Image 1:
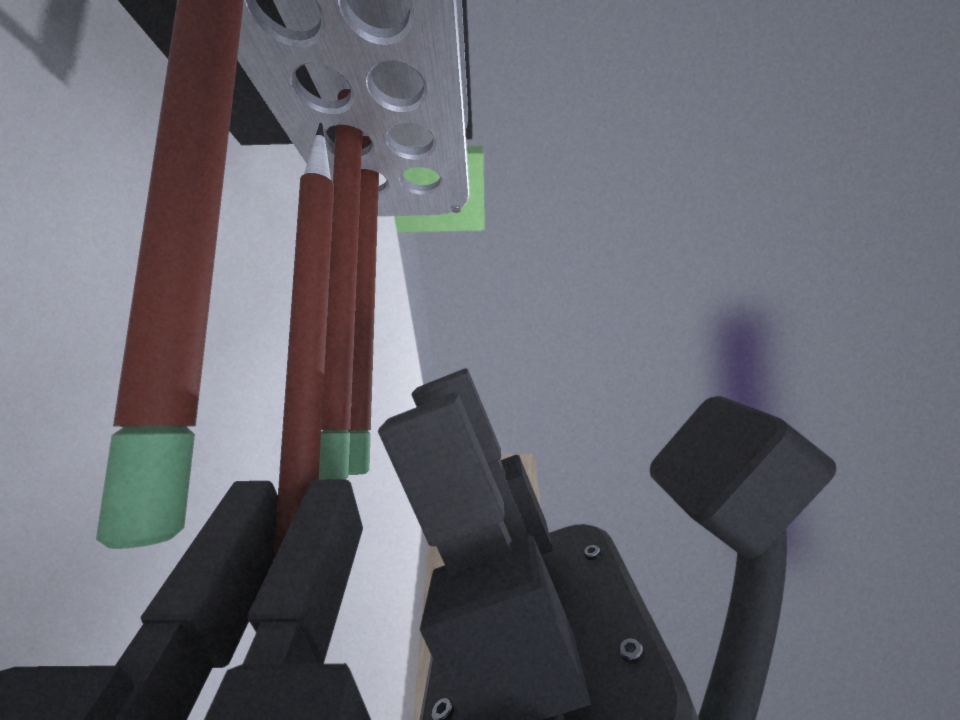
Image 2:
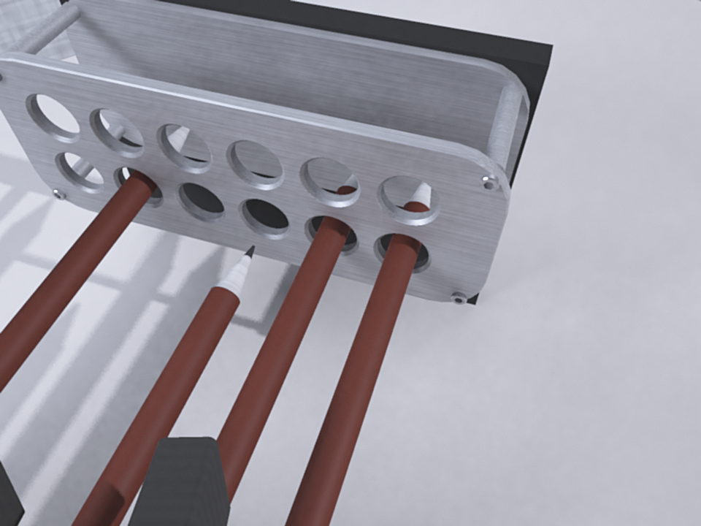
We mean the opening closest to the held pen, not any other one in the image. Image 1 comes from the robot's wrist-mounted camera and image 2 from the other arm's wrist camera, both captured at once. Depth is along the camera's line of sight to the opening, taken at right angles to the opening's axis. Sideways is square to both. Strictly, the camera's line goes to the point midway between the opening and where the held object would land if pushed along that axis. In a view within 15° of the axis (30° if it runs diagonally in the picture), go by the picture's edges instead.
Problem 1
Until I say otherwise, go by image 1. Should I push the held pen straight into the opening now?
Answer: Yes. It's lined up and straight, so slide it straight in.
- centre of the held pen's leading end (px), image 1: (320,123)
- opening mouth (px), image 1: (323,90)
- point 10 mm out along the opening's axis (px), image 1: (321,124)
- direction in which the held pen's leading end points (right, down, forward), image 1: [-0.02, -0.98, 0.18]
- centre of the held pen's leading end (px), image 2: (253,246)
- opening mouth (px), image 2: (264,219)
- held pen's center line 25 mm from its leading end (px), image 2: (210,323)
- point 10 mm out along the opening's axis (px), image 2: (248,246)
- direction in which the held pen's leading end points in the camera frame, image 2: [0.31, -0.74, 0.59]
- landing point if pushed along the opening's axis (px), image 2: (267,221)
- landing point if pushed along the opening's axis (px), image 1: (322,93)
